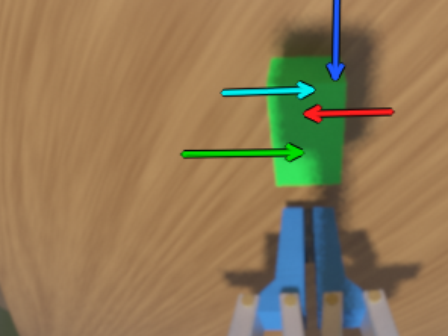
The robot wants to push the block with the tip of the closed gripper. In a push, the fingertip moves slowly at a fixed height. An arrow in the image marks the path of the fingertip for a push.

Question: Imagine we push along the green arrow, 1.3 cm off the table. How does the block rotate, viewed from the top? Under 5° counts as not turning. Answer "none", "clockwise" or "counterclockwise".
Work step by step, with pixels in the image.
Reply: The push goes from (183, 154) to (300, 152).
In the image, it goes mostly right.
The center of mass is at (306, 123). Projected to the push's height, it's at (307, 127).
The push's line passes below the center of mass.
Pushing right, below the center of mass, turns it counterclockwise.
Answer: counterclockwise
